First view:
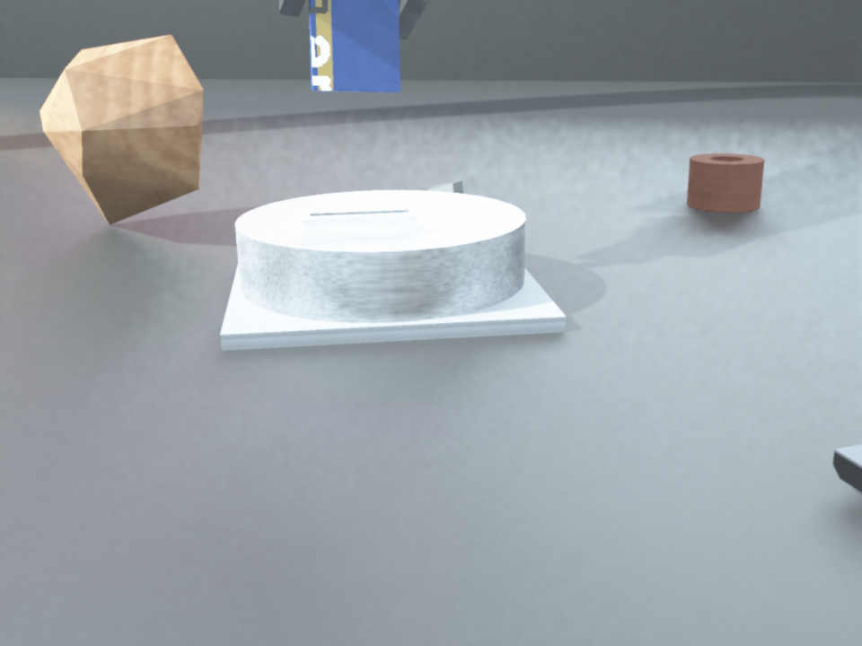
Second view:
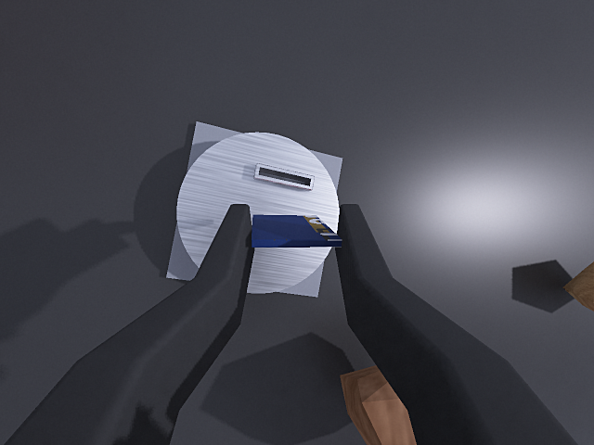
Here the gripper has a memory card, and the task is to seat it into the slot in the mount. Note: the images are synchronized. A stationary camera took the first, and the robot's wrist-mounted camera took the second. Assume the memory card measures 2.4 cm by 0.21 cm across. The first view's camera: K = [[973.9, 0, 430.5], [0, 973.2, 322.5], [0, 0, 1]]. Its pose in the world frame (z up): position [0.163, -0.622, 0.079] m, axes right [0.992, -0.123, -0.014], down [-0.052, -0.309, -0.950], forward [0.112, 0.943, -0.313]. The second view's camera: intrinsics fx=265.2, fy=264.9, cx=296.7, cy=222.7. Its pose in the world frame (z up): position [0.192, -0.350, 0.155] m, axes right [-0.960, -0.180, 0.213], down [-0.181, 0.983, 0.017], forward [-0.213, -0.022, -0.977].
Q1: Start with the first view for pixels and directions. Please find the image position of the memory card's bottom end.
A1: [356, 91]
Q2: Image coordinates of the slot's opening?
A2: [359, 212]
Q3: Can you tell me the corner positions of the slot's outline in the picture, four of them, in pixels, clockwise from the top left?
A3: [309, 213], [408, 209], [410, 212], [309, 216]
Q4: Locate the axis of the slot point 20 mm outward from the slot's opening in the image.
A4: [356, 134]
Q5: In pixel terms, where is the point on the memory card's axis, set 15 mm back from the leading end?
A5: [354, 34]
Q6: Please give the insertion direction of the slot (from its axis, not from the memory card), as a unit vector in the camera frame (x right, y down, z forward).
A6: [0.01, 0.95, 0.31]
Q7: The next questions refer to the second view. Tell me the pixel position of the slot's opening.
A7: [285, 176]
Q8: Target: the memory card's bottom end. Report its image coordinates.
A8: [285, 217]
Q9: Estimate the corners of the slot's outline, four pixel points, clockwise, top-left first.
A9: [259, 166], [311, 178], [309, 186], [258, 174]
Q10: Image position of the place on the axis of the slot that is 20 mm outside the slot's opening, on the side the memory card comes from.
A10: [293, 169]
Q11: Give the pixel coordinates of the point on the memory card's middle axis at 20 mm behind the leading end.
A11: [292, 231]
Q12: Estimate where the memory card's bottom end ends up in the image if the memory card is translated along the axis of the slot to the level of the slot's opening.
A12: [275, 217]
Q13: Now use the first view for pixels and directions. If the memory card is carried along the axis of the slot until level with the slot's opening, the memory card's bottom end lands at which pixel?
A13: [360, 197]
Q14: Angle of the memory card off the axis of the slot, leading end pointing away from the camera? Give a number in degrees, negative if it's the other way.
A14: -13
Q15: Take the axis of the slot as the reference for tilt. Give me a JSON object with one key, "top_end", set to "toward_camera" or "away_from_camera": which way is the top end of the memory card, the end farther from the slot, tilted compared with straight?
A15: {"top_end": "away_from_camera"}
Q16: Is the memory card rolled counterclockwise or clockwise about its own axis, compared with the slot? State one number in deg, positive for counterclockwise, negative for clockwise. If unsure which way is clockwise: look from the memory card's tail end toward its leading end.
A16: 10
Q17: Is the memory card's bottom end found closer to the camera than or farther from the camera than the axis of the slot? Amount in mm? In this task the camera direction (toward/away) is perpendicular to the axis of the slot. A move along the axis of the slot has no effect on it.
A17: 20.6 mm farther
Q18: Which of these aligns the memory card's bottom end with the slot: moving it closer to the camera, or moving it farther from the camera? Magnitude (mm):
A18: 20.6 mm closer
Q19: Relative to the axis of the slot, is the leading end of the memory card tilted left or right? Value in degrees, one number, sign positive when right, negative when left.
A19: -1
